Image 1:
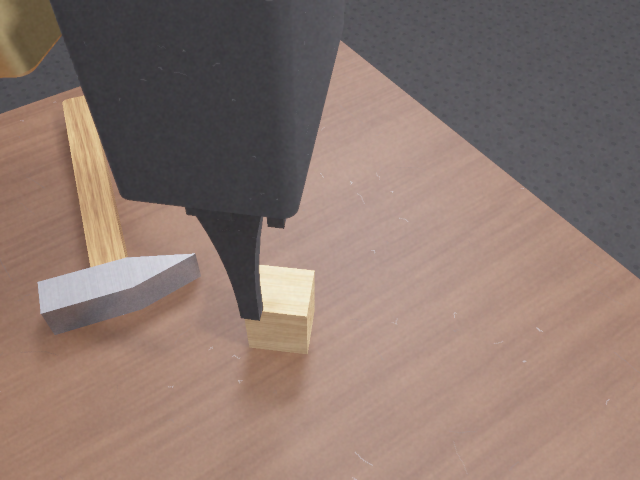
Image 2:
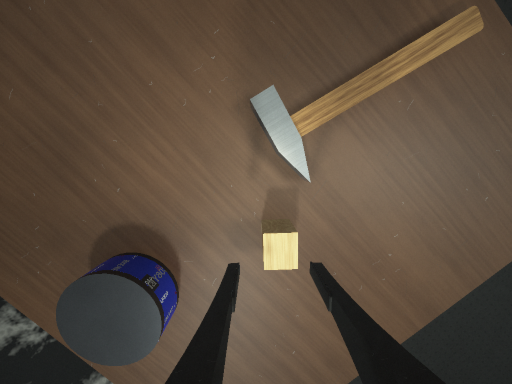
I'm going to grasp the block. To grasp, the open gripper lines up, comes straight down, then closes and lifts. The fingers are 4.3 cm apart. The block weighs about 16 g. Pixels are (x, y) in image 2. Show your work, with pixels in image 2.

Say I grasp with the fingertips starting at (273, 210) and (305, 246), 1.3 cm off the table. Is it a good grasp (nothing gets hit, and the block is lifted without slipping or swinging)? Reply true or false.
Way in: clear.
The fingers overlap it by 2.2 cm from their tips.
They meet a corner or a slope.
That's too steep for friction to hold.
Answer: false
